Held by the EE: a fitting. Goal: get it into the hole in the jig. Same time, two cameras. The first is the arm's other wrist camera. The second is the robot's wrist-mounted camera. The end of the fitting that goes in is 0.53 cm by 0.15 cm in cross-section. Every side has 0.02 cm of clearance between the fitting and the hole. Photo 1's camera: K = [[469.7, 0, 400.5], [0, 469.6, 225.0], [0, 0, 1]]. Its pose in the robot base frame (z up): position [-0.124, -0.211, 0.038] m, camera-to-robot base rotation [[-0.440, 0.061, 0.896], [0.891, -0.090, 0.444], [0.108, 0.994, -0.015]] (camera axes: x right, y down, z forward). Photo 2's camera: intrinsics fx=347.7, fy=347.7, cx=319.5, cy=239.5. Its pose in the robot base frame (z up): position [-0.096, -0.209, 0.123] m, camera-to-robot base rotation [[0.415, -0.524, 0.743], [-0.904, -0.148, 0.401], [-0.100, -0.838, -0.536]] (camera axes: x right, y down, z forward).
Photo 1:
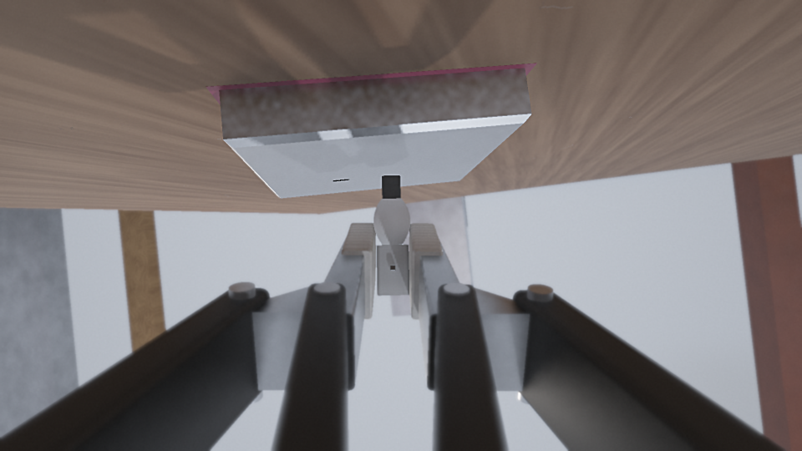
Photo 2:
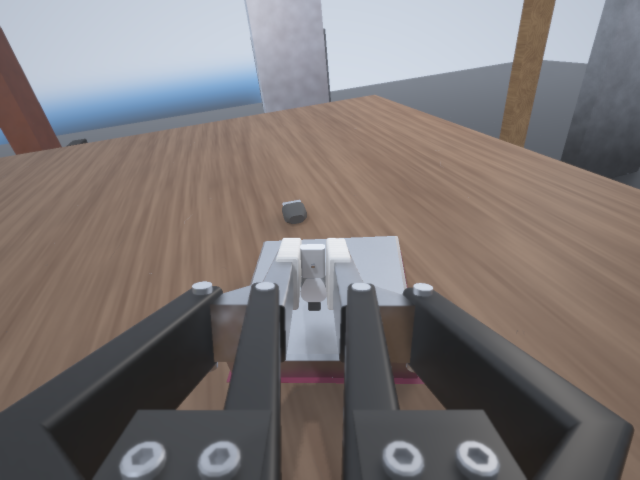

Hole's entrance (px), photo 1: (341,180)
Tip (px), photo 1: (391,175)
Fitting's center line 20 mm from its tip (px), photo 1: (392,247)
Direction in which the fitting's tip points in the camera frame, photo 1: [-0.02, -0.99, 0.10]
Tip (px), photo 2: (314,309)
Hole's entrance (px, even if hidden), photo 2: (349,266)
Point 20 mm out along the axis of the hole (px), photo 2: (347,234)
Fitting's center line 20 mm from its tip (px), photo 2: (313,273)
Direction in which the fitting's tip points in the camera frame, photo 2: [0.01, 0.80, 0.61]
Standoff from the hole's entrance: 7.0 mm
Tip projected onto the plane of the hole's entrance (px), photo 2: (316,320)
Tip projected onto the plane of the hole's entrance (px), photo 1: (388,151)
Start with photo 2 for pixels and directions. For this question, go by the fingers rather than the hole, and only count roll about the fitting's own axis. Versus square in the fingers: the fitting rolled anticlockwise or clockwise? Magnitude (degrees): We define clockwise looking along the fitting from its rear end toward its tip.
Can't tell exactly from this view: somewhere between 26.0° clockwise and 7.0° anticlockwise. A closer look or another angle would help.
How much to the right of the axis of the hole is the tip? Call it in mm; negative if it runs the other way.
-18.1
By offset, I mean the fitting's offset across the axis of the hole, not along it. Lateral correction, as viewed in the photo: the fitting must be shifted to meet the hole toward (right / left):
Right
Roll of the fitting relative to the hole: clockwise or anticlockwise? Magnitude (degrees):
Can't tell exactly from this view: somewhere between 21.0° clockwise and 12.0° anticlockwise. A closer look or another angle would help.
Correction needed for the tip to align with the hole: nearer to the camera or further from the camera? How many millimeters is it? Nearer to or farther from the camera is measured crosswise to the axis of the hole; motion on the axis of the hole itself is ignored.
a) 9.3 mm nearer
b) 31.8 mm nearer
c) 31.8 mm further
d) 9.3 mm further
c
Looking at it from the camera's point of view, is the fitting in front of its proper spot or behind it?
front
